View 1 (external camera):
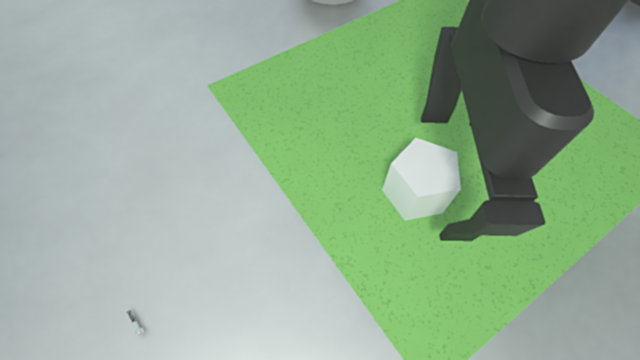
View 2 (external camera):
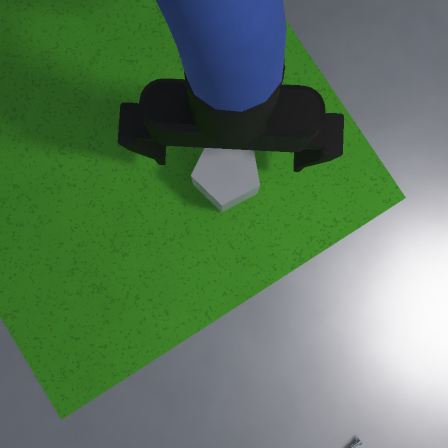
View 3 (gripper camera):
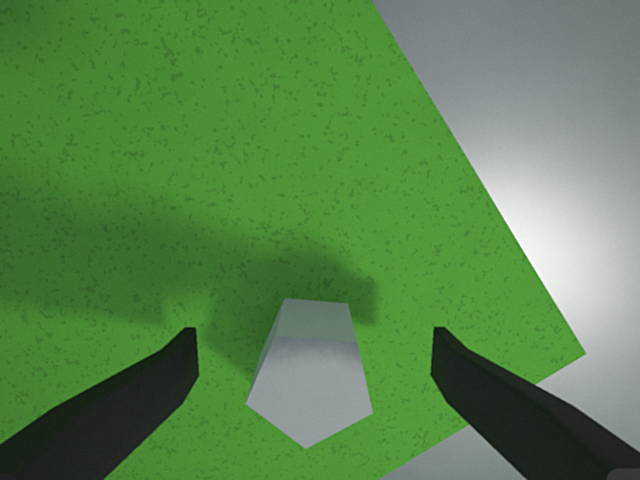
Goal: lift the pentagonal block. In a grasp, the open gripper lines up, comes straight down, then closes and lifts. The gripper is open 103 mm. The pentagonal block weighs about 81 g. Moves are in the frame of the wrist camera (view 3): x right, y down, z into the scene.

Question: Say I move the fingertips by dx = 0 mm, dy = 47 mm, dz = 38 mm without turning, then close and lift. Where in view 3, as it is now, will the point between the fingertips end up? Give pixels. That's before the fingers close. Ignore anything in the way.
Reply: (315, 415)

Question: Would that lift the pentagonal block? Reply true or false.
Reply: false

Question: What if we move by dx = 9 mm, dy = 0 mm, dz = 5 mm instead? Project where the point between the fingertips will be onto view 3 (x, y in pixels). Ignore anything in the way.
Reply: (335, 348)

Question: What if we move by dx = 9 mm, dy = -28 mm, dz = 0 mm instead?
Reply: (336, 288)
